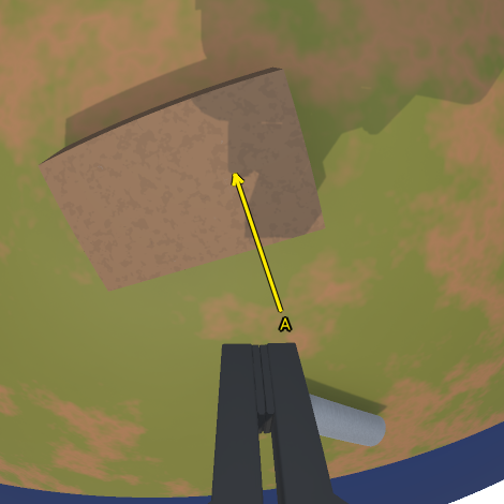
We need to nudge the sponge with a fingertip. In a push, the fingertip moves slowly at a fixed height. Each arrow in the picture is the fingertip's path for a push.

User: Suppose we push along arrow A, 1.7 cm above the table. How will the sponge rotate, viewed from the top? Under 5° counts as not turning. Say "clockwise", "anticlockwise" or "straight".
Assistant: anticlockwise

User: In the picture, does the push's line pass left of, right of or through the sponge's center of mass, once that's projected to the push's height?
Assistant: Right of it

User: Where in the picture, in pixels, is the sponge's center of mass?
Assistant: (184, 181)

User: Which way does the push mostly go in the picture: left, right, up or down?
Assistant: up
